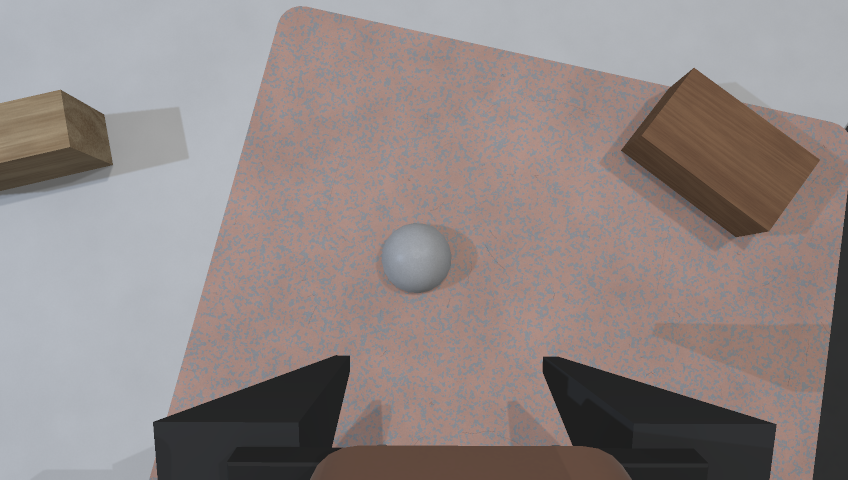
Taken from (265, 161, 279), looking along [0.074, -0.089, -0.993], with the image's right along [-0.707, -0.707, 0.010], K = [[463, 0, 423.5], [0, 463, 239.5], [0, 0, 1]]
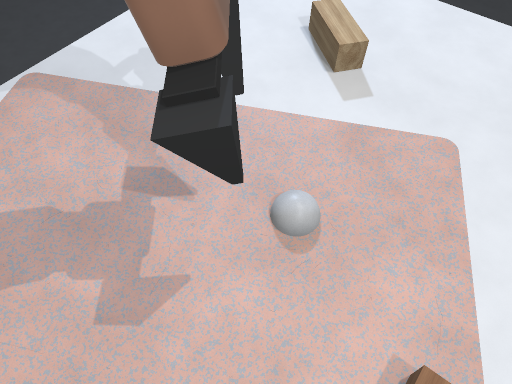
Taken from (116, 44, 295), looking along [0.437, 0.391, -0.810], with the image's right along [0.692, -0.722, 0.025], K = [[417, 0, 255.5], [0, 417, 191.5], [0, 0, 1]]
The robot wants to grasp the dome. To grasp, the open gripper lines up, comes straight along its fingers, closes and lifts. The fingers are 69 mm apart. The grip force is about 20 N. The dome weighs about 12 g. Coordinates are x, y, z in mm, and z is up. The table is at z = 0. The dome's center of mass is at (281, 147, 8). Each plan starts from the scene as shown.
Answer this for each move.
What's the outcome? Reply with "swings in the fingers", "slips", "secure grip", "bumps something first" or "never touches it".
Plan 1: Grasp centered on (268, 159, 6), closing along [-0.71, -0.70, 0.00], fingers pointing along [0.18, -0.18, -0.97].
slips
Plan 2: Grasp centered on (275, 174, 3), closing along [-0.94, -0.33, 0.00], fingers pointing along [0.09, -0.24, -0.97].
never touches it
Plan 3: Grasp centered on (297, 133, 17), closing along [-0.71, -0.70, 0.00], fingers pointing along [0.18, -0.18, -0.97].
never touches it
